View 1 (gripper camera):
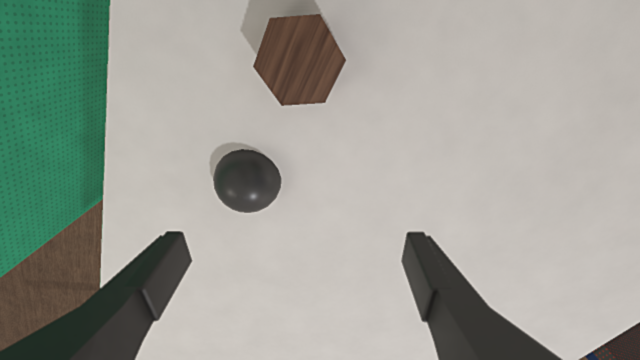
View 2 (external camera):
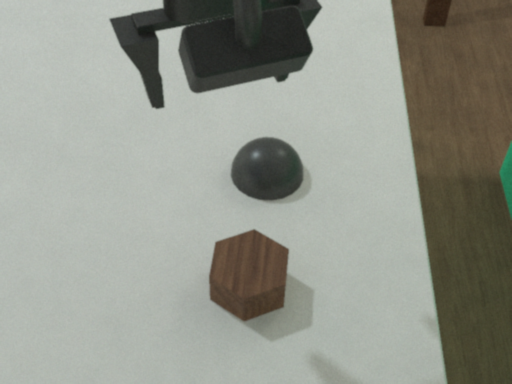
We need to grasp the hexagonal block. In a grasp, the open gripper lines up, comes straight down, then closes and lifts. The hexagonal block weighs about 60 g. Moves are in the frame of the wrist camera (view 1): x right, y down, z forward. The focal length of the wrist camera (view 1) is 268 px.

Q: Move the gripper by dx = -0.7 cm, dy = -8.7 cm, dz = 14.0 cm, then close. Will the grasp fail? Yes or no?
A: Yes

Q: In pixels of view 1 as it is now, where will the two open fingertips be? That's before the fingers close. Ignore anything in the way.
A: (257, 111) and (347, 110)

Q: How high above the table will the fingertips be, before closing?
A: 0.6 cm

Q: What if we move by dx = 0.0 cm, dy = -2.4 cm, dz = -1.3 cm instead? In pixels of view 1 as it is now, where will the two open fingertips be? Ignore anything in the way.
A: (170, 182) and (415, 182)

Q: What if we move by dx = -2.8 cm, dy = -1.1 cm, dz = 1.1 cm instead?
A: (135, 214) and (328, 214)
